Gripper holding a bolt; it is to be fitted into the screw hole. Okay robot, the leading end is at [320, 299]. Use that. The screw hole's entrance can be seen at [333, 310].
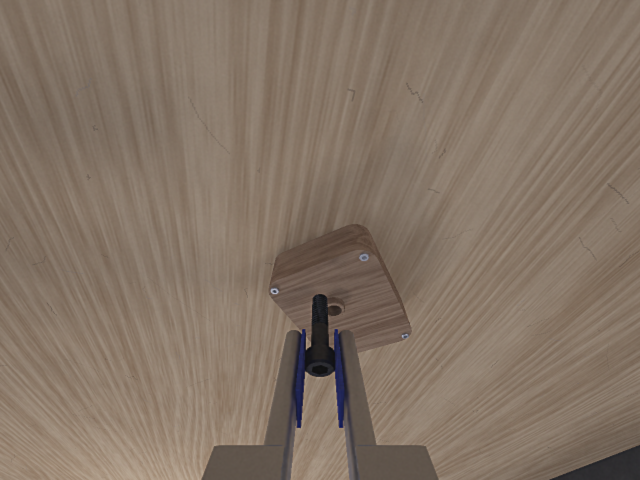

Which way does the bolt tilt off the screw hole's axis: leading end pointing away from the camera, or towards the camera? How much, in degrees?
away, 1°

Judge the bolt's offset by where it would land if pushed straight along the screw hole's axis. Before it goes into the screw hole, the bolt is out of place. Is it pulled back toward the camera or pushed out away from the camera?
Pulled back

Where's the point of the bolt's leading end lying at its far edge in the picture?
[320, 304]

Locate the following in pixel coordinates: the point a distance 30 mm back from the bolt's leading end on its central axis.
[320, 353]

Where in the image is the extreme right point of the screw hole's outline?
[341, 310]

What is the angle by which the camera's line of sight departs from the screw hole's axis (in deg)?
51°

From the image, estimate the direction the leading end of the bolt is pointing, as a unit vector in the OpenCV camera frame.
[0.00, -0.56, 0.83]

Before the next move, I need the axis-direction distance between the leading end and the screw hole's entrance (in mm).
4.8 mm

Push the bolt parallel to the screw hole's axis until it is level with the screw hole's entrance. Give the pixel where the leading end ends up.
[319, 291]

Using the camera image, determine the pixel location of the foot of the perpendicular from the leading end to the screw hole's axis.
[334, 317]
